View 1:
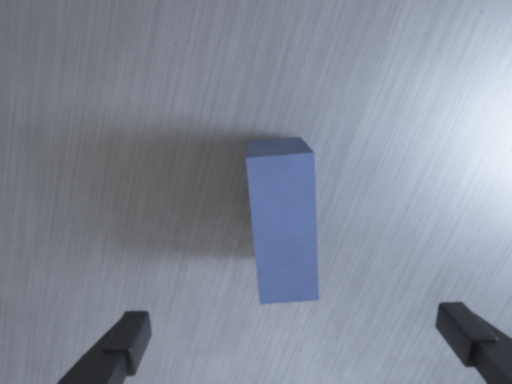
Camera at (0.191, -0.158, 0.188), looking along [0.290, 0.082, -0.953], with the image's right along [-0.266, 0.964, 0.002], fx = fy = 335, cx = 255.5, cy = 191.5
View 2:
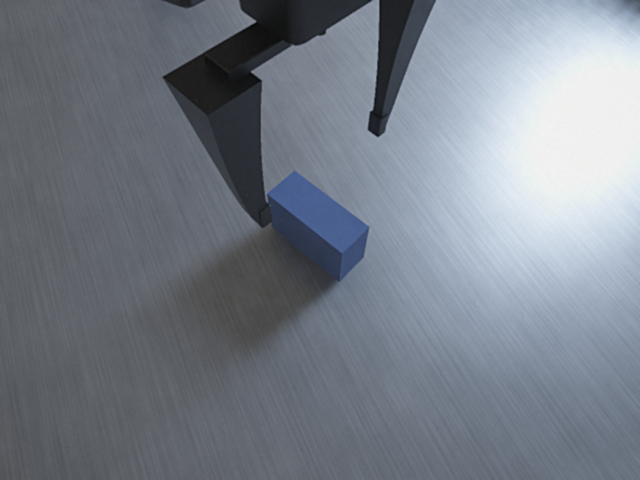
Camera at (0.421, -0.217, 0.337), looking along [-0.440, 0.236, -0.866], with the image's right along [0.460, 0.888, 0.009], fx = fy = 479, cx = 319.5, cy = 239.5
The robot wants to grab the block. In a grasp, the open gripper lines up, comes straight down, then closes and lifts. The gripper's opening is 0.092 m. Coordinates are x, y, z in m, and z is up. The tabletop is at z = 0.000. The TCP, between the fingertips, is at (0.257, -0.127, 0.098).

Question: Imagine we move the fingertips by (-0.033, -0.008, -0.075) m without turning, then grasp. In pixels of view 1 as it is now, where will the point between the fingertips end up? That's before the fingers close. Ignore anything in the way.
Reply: (281, 164)

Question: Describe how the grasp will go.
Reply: It's held firmly, and lifts cleanly.

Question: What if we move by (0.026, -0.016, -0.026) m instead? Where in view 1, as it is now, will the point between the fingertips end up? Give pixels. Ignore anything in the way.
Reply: (230, 320)

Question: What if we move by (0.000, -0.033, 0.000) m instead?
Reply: (193, 295)

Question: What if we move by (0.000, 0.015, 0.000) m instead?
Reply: (335, 328)
